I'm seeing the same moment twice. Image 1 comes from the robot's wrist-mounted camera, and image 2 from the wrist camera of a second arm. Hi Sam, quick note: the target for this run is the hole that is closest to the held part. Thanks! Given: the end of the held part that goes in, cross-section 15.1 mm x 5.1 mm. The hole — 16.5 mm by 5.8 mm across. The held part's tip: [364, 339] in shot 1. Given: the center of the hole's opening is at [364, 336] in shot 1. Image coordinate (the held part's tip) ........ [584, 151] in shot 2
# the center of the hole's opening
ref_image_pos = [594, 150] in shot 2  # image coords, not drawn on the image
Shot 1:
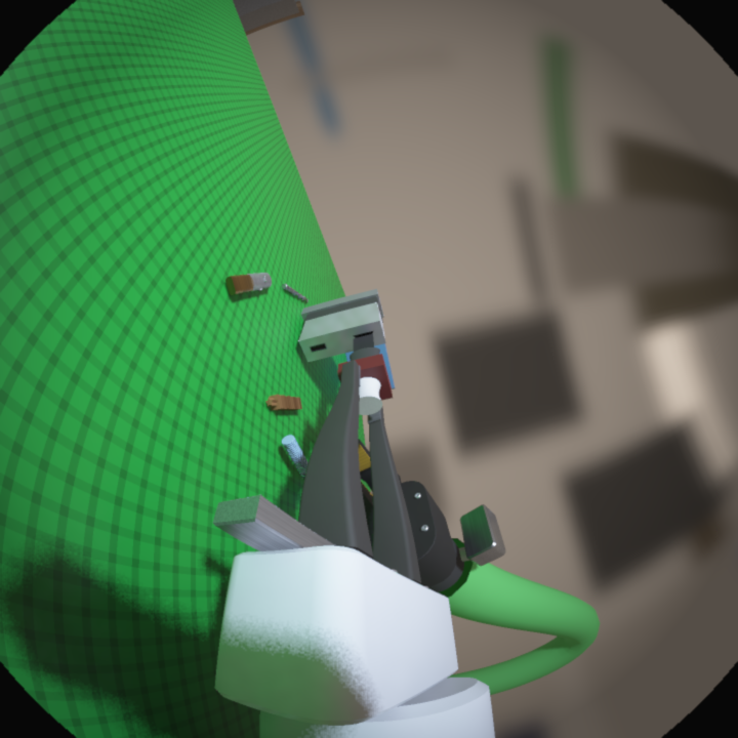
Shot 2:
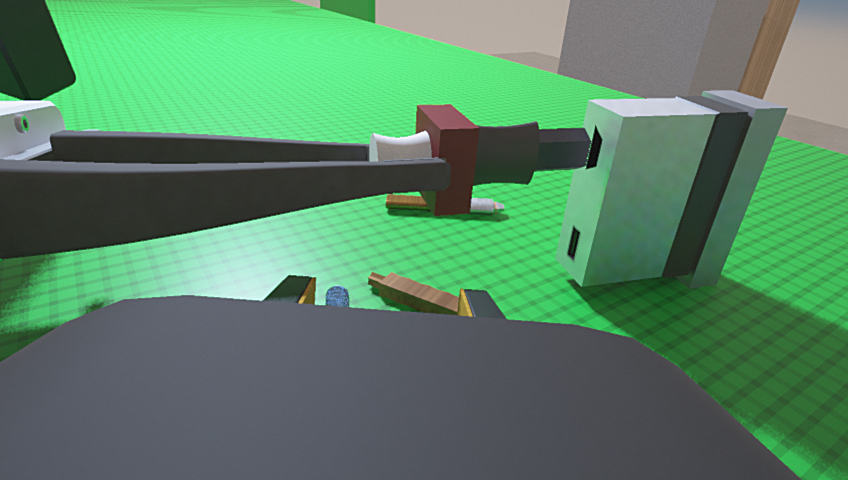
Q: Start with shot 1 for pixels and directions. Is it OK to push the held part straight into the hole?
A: Yes. It's lined up and straight, so push it straight in.
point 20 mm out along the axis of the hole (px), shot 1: [364, 350]
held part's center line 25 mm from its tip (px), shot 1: [364, 357]
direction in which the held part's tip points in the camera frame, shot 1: [-0.04, -0.58, 0.81]
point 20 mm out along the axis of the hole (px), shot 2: [542, 153]
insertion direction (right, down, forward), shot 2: [0.96, -0.09, 0.26]
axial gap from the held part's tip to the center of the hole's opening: 3.9 mm
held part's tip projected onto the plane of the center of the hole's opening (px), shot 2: [594, 150]
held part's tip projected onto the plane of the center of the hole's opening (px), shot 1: [363, 336]

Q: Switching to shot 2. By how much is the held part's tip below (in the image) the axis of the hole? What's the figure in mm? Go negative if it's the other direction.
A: 0.1
